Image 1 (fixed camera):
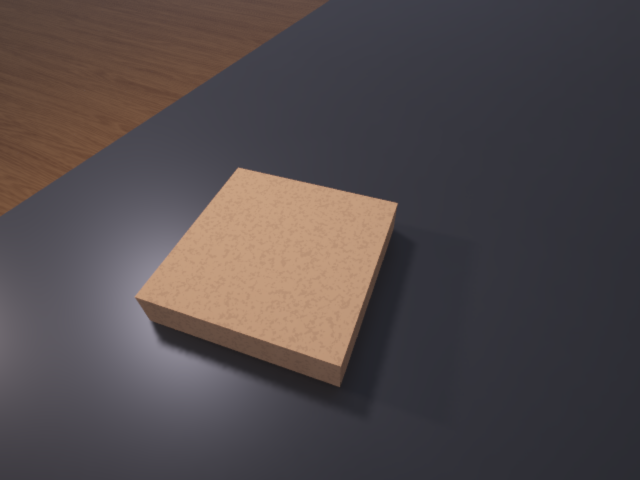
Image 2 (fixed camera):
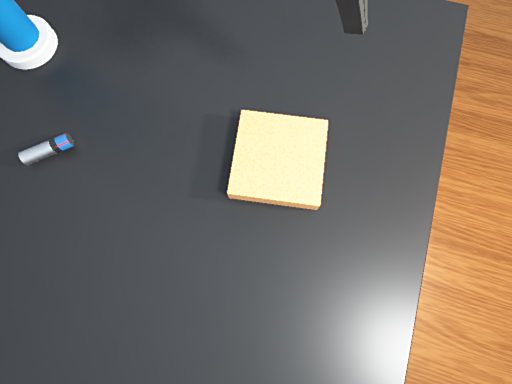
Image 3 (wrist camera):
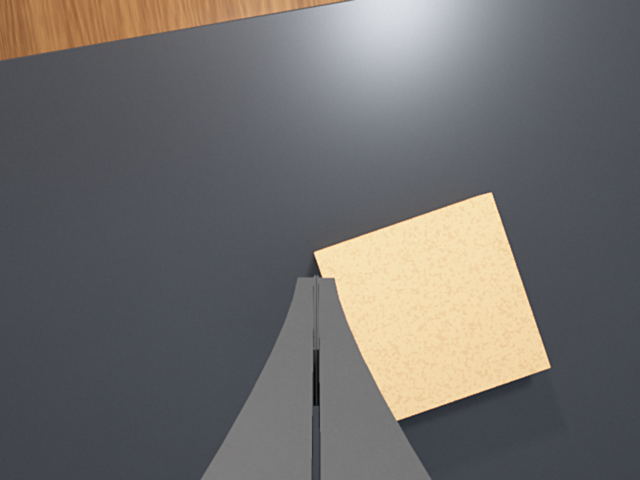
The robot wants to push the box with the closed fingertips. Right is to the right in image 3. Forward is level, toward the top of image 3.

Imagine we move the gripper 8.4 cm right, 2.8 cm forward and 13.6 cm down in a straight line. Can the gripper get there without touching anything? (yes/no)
yes
